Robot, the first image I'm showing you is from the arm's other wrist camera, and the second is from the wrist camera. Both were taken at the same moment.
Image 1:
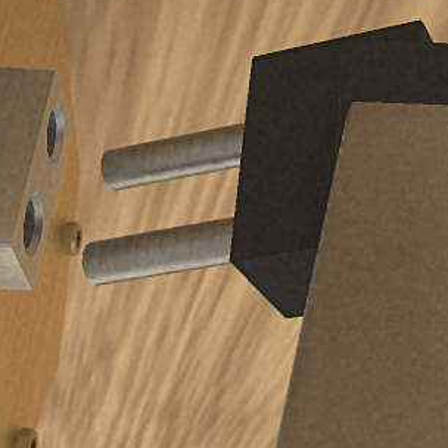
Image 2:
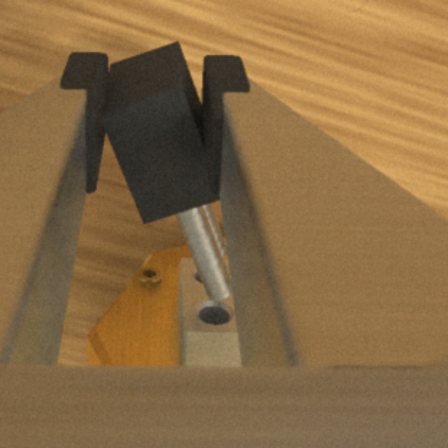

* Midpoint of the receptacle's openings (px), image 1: x=44, y=178
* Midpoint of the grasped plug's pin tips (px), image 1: x=103, y=215
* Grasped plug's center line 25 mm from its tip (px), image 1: x=310, y=177
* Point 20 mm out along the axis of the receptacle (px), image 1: x=222, y=187
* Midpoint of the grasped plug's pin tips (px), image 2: x=218, y=272
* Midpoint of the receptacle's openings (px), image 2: x=212, y=292
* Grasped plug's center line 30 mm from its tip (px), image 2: x=161, y=125
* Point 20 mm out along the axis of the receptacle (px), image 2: x=220, y=197
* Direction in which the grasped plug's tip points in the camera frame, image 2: [0.33, 0.89, 0.33]
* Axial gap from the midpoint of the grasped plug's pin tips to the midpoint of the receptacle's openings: 7.3 mm
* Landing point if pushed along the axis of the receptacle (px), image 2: x=215, y=306
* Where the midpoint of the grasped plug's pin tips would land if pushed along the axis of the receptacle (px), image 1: x=37, y=212
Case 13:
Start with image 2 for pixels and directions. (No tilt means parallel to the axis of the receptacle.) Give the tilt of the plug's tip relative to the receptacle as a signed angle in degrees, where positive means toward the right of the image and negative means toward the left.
+23°
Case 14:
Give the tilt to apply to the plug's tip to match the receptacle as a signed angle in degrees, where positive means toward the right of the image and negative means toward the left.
-23°
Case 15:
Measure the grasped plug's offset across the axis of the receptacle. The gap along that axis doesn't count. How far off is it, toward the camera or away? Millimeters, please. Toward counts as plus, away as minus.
+4.2 mm
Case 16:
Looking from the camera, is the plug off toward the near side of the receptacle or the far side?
Near side
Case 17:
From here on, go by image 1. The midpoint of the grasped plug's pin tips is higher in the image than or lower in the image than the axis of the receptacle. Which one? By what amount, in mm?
Lower, 3.8 mm
